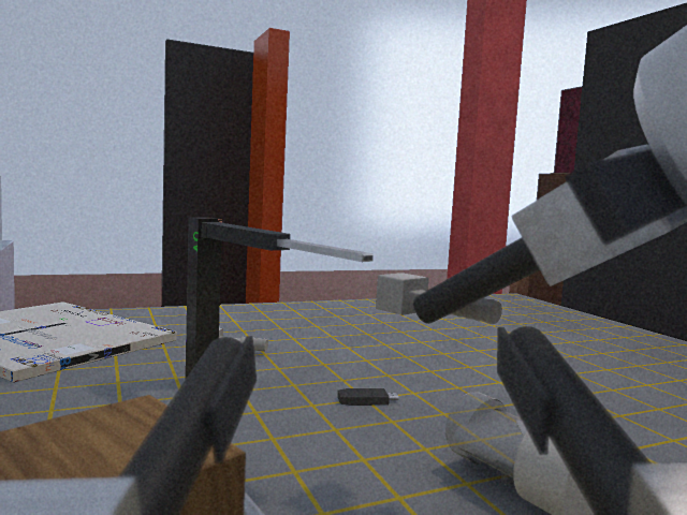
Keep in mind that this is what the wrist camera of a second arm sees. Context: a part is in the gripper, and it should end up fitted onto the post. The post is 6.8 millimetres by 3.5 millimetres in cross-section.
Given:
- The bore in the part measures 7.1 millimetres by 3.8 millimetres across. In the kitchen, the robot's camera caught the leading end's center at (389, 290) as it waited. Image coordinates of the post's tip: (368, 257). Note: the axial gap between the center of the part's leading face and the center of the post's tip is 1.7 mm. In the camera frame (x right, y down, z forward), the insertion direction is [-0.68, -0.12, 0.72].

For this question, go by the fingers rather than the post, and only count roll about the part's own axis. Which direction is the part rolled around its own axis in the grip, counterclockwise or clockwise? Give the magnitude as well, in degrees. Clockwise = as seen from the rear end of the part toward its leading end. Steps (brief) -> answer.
Across its leading end, its midline runs from (387, 307) to (390, 273)
Square in the fingers, that would run from (389, 306) to (388, 274)
So it's rolled about 11° clockwise
Answer: 11° clockwise

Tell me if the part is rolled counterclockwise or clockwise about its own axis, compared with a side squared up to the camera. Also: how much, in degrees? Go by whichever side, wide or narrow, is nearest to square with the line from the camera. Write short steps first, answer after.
Across its leading end, its midline runs from (387, 307) to (390, 273)
Square to the camera, that would run from (385, 307) to (392, 273)
So it's rolled about 12° counterclockwise
Answer: 12° counterclockwise

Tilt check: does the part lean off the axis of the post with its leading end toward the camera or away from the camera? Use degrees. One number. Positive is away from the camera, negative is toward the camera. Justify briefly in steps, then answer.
If it were straight, the part would be seen about 49° from end-on
It's seen about 53° from end-on
Its rear end leans 53 - 49 = 4° away from the camera, so its leading end points toward the camera
Answer: -4

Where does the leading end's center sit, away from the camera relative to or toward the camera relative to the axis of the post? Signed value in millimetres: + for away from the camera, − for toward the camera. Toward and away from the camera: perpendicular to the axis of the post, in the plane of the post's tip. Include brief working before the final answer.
Leading end at (389, 290), post at (368, 257)
Gap along the axis ≈ 1.7 mm
Pushed straight on, it lands at (386, 289)
Its miss has a component of 24.0 px away from the camera
Scale that way ≈ 1.52 px/mm
Offset = 24.0 / 1.52 = 15.8 mm
Answer: 15.8

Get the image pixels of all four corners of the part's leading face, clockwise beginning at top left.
(377, 274), (403, 272), (400, 305), (374, 309)

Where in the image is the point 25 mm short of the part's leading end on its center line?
(435, 300)

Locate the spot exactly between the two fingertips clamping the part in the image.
(441, 301)

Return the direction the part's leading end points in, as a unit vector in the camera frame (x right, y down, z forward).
[-0.74, -0.12, 0.67]

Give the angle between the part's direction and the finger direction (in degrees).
33

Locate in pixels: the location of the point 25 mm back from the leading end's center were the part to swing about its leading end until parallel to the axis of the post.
(432, 300)
